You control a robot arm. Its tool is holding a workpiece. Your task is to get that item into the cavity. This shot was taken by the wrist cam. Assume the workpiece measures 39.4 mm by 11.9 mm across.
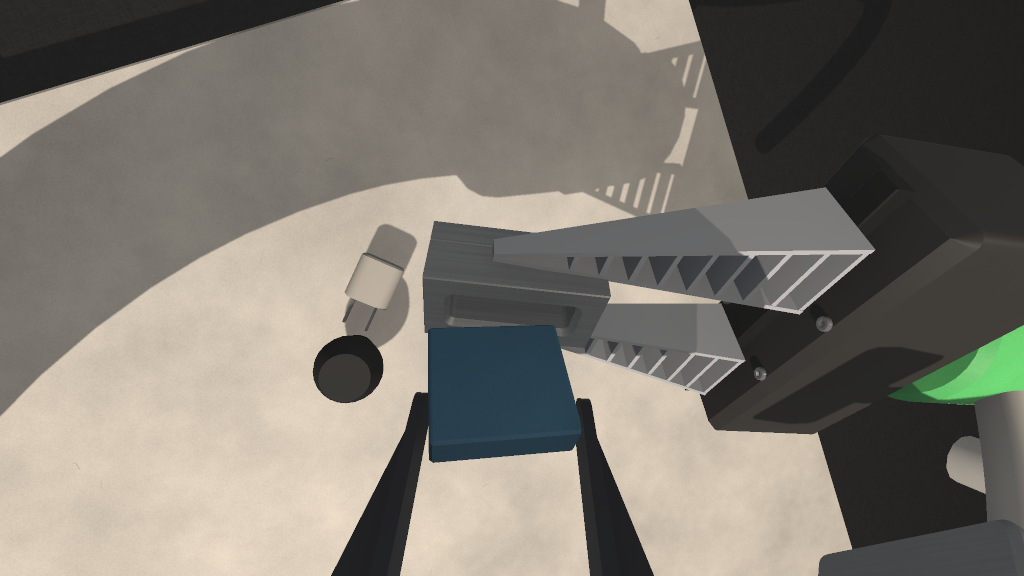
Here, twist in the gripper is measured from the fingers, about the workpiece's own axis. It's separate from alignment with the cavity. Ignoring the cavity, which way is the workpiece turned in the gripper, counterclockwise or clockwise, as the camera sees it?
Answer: It's turned clockwise in the gripper.

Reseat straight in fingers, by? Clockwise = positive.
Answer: -6°

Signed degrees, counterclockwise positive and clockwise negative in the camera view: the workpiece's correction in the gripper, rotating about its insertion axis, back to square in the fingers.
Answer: 6°

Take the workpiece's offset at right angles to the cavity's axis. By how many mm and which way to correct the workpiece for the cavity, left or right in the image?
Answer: 6 mm right

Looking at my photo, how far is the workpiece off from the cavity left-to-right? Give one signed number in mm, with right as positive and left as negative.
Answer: -6 mm

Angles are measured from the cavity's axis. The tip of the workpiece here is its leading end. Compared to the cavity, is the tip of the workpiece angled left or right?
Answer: Left.

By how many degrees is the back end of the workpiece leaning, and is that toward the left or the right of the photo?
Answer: 9°, toward the right.

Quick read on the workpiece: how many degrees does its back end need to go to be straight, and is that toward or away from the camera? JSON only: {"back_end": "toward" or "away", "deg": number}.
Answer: {"back_end": "away", "deg": 4}

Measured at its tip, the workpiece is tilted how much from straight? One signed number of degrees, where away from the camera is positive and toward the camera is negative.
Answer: +4°
